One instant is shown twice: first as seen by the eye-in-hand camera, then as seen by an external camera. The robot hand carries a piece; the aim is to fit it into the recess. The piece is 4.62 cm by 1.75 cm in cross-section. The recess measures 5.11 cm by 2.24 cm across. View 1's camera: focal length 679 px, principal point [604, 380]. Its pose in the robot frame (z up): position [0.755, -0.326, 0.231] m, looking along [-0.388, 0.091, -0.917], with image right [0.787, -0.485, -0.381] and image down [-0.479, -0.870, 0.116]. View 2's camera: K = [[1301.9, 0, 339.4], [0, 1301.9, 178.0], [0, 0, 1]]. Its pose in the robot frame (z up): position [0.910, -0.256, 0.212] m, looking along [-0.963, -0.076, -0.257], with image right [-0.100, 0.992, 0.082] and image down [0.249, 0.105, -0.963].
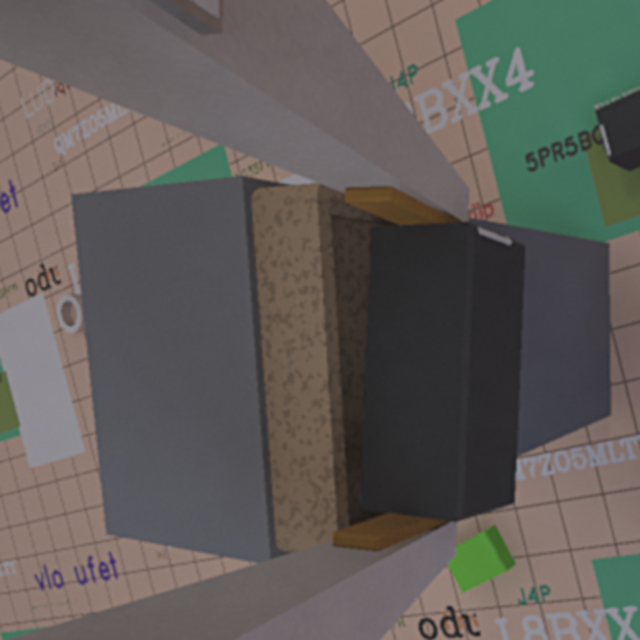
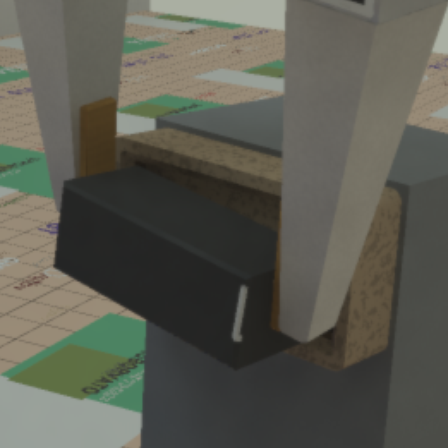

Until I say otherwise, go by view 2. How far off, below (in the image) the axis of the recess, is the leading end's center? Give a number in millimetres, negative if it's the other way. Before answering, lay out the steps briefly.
Leading end at [220, 249], recess at [221, 248]
Gap along the axis ≈ 0.2 mm
Pushed straight in, it lands at [221, 249]
Its miss has a component of 1.0 px toward the bottom of the picture
Scale that way ≈ 5.35 px/mm
Offset = 1.0 / 5.35 = 0.2 mm
Answer: 0.2
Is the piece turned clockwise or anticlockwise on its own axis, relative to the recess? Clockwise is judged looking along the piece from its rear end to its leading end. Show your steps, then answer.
Across its leading end, its midline runs from [214, 288] to [227, 210]
Matched to the recess, that would run from [218, 289] to [223, 208]
So it's rolled about 7° clockwise
Answer: Clockwise
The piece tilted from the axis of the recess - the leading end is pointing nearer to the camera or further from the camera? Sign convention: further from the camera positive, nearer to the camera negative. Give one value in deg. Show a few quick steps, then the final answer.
Leading end at [220, 249]
20 mm back along its center line: [144, 272]
If it were straight, that would be at [144, 272]
The difference has a component of 0.2 px further from the camera
At about 3.92 px/mm, that's 0.2 / 3.92 = 0.1 mm
Its rear end leans asin(0.1 / 20) = 0° that way
Answer: 0
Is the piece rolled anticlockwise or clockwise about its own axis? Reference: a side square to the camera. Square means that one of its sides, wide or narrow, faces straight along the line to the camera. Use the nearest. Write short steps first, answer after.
Across its leading end, its midline runs from [214, 288] to [227, 210]
Square to the camera, that would run from [232, 290] to [208, 208]
So it's rolled about 34° clockwise
Answer: Clockwise
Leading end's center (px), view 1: [397, 369]
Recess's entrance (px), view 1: [395, 369]
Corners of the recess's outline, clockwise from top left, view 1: [340, 214], [428, 226], [439, 493], [358, 529]
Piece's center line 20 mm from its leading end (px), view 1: [495, 373]
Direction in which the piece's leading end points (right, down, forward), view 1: [-0.92, -0.04, 0.38]
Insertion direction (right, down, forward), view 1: [-0.92, -0.04, 0.38]
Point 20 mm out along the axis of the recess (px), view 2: [145, 271]
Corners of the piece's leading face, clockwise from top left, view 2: [142, 169], [320, 254], [304, 335], [131, 244]
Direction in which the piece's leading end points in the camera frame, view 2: [0.60, -0.16, 0.79]
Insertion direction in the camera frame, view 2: [0.60, -0.16, 0.79]
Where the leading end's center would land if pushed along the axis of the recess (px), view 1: [396, 369]
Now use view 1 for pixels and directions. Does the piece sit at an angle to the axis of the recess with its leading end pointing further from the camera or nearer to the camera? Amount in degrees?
0°
